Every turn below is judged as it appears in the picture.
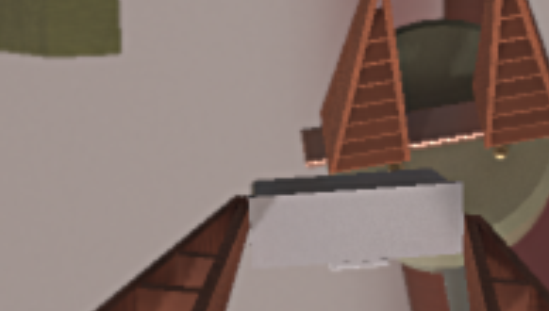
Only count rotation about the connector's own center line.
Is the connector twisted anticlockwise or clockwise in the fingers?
anticlockwise
